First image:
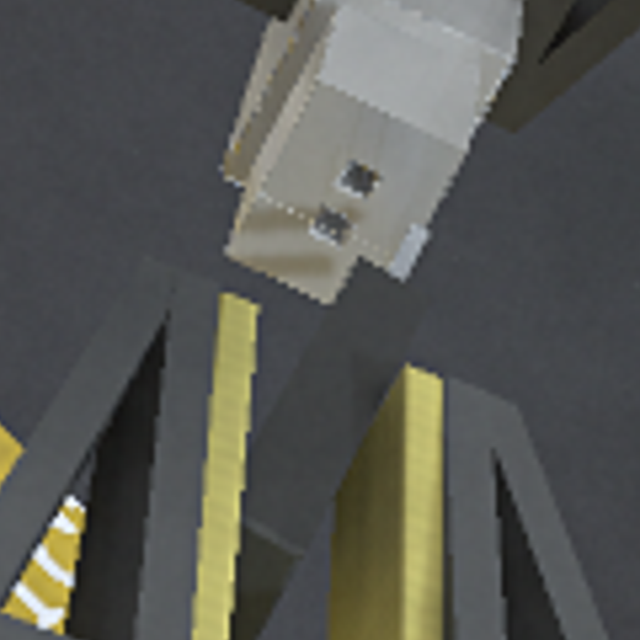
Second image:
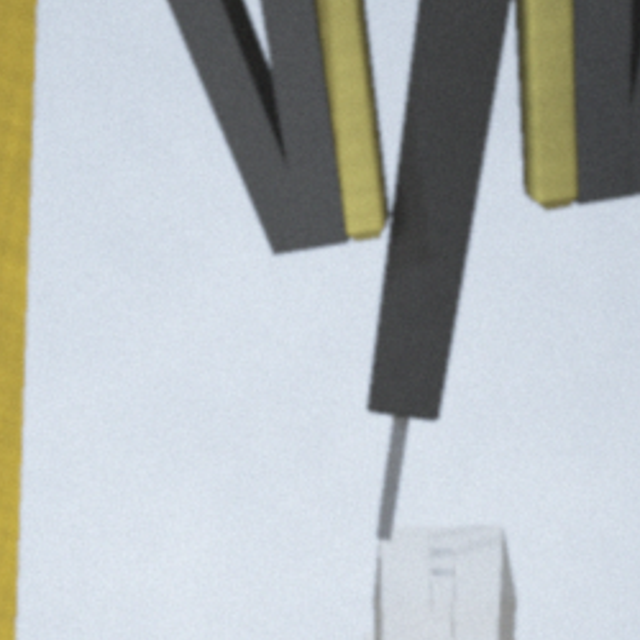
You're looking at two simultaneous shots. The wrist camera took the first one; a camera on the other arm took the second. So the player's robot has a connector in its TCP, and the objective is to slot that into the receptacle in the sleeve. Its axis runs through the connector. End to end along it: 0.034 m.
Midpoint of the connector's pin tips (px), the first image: x=404, y=258
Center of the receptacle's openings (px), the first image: x=344, y=204
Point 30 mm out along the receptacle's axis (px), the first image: x=265, y=536
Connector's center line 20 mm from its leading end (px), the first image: x=308, y=439
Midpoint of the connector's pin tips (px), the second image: x=384, y=526
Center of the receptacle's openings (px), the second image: x=442, y=559
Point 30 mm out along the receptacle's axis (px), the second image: x=450, y=31
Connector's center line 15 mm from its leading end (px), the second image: x=419, y=294
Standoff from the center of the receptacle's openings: 2 mm
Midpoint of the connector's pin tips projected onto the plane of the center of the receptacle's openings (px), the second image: x=385, y=560
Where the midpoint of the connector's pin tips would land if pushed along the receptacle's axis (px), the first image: x=409, y=235
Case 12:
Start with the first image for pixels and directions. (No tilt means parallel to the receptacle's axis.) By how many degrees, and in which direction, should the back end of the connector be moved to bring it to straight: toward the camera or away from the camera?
3°, away from the camera
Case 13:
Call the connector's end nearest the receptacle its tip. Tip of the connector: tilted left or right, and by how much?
Right by 9°
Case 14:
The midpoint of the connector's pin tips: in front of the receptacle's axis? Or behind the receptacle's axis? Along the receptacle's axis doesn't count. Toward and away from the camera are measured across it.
Behind
